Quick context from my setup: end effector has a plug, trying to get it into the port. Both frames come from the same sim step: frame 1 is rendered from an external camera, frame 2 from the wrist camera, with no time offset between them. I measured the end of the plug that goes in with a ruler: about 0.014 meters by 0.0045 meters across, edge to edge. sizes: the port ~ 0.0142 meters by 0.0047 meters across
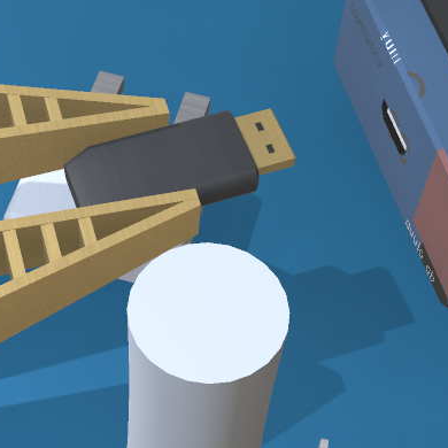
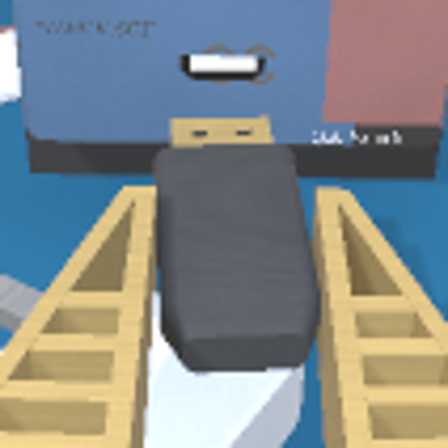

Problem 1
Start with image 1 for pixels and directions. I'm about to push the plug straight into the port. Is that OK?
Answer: Not yet. Tilt the plug's rear end 4° up in the image, pivoting on its tip. Shift the plug 2.6 mm down in the image and 3.0 mm farther from the camera. Then push it straight in.
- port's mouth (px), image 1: (393, 129)
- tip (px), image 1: (282, 139)
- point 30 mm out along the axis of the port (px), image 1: (262, 155)
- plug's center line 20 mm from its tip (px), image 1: (194, 163)
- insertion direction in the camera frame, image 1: [0.96, -0.21, 0.17]
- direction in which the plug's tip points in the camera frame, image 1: [0.94, -0.27, 0.19]
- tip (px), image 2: (219, 130)
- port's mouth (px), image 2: (222, 68)
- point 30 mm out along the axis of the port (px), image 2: (221, 168)
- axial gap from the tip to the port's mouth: 25.8 mm
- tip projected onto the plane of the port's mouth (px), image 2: (220, 47)
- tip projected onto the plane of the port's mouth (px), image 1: (396, 116)
